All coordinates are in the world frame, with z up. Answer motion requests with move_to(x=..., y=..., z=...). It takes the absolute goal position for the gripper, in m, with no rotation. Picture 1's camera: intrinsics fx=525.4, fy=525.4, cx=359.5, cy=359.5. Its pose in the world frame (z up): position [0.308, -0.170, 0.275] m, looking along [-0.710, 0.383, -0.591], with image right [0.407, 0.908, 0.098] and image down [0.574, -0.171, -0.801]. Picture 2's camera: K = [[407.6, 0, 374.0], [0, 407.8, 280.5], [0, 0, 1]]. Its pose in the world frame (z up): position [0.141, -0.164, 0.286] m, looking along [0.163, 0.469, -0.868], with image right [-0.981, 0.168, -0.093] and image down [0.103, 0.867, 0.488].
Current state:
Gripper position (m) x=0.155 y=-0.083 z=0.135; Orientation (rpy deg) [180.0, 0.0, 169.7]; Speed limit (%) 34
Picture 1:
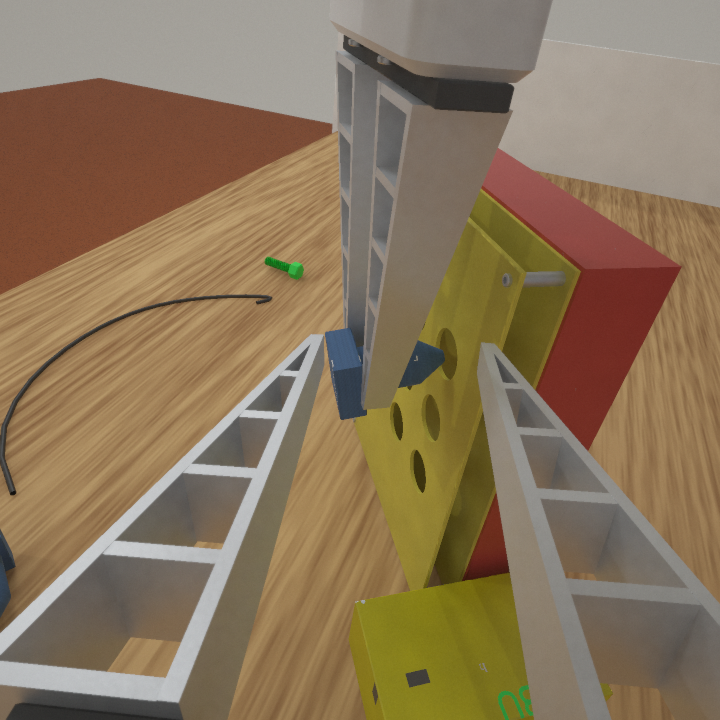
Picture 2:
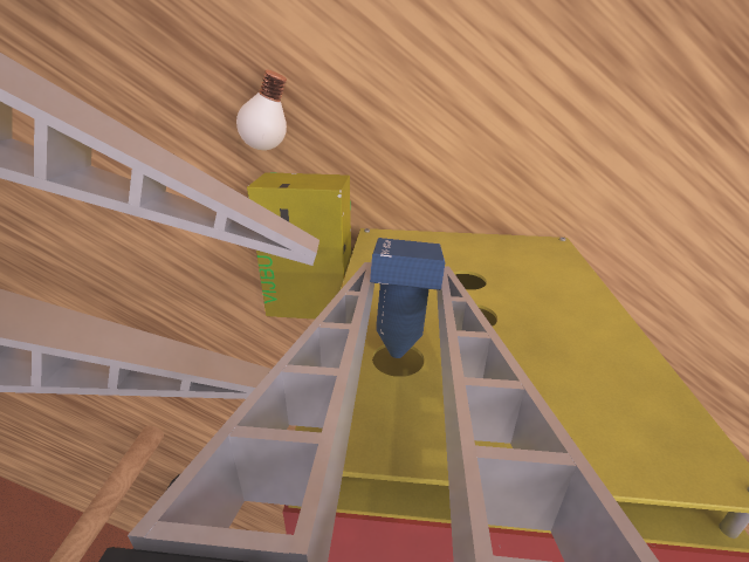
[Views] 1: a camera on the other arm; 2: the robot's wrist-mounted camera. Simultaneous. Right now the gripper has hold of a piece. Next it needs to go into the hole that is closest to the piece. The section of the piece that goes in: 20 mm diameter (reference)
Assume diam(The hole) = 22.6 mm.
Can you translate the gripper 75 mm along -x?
move_to(x=0.080, y=-0.083, z=0.135)
